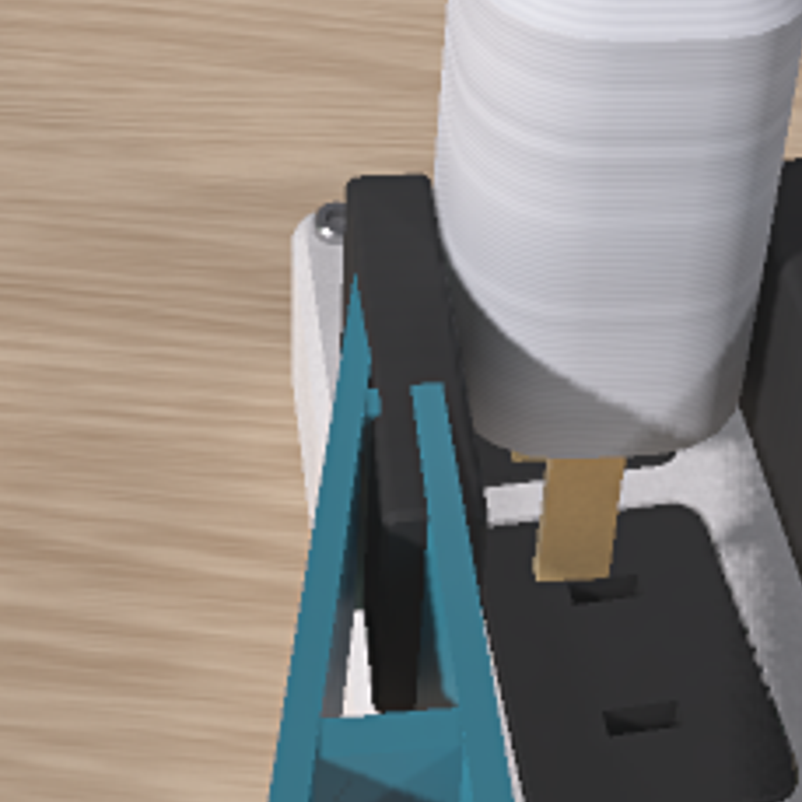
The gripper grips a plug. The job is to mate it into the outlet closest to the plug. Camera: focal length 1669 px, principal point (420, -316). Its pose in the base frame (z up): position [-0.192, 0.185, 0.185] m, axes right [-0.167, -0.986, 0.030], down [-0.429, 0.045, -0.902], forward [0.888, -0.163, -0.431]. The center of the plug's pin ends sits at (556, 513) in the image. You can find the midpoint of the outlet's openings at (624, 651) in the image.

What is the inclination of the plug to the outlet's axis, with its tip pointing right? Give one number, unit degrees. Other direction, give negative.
-1
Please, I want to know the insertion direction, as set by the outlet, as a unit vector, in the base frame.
[0.00, 0.00, -1.00]
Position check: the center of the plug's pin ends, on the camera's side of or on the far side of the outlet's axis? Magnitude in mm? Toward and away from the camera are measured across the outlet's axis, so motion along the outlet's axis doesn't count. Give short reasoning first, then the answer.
Tip at (556, 513), outlet at (624, 651)
Gap along the axis ≈ 14.8 mm
Pushed straight in, it lands at (546, 621)
Its miss has a component of 13.8 px away from the camera
Scale that way ≈ 9.92 px/mm
Offset = 13.8 / 9.92 = 1.4 mm
So: far side, 1.4 mm
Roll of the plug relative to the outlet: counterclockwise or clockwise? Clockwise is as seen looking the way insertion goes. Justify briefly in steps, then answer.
Across its tip, its midline runs from (522, 515) to (590, 511)
Matched to the outlet, that would run from (522, 517) to (590, 510)
So it's rolled about 3° clockwise
So: clockwise
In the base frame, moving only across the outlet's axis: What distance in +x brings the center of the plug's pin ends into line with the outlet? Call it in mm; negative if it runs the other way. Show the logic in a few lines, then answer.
Move right ≈ 7.5 mm, along [-0.35, -0.94, 0.00]
Move away from the camera ≈ -1.4 mm, along [0.94, -0.35, 0.00]
x: 7.5 × -0.35 + -1.4 × 0.94 = -3.9 mm
So: -3.9
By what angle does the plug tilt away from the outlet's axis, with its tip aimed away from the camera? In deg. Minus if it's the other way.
-3
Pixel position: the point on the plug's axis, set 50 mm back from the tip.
(615, 54)
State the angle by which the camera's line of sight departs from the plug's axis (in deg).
41 degrees
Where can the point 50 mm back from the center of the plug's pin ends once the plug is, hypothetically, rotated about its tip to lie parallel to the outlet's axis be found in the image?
(598, 71)
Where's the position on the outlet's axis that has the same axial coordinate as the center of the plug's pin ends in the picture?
(637, 542)
